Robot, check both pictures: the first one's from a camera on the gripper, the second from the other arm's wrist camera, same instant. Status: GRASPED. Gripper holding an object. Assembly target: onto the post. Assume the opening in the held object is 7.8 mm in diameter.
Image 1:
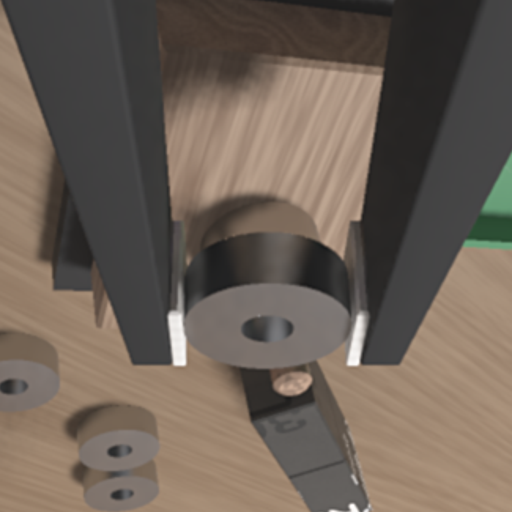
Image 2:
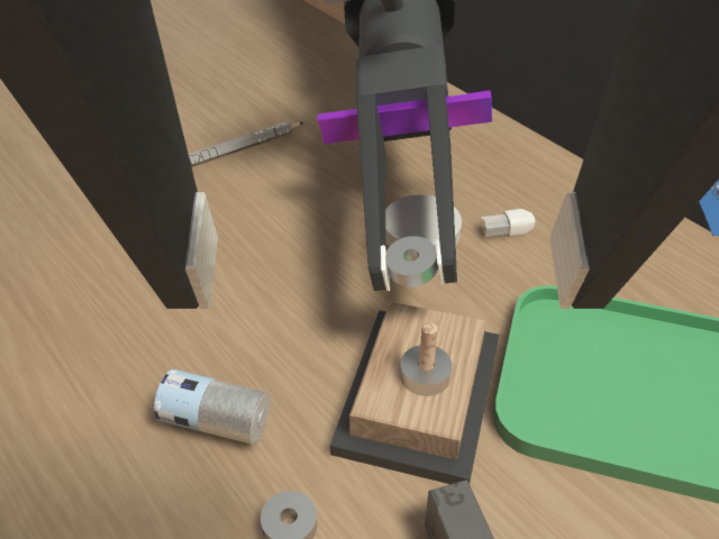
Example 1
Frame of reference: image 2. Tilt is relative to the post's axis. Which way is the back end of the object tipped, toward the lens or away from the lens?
Toward the lens
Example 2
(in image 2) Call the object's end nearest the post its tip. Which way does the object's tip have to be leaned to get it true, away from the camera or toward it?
Toward
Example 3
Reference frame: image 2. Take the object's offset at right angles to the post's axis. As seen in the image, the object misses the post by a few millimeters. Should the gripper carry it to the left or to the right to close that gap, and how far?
To the right, 9.7 mm
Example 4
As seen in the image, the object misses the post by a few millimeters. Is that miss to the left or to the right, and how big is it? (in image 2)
To the left, 9.7 mm
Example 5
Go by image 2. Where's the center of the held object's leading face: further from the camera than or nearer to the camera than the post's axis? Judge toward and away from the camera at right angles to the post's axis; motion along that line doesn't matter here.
Further
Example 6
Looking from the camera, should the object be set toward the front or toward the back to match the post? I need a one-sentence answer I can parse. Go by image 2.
It should be set toward the front.
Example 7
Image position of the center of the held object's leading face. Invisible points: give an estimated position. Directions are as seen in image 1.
(266, 278)
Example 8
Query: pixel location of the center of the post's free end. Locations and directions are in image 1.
(293, 387)
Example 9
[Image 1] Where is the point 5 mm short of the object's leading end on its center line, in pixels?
(266, 306)
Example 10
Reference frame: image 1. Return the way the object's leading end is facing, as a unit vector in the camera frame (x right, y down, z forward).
[0.00, -0.86, 0.51]
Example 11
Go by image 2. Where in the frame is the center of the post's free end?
(429, 326)
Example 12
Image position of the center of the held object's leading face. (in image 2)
(413, 267)
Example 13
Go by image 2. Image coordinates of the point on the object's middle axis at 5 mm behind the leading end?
(411, 260)
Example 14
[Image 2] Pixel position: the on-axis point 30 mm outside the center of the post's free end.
(433, 279)
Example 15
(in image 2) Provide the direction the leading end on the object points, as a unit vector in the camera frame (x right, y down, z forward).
[0.17, 0.64, 0.75]
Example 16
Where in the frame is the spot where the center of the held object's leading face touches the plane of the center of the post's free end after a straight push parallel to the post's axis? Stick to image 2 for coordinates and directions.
(412, 271)
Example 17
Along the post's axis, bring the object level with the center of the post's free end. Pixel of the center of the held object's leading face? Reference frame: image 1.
(263, 265)
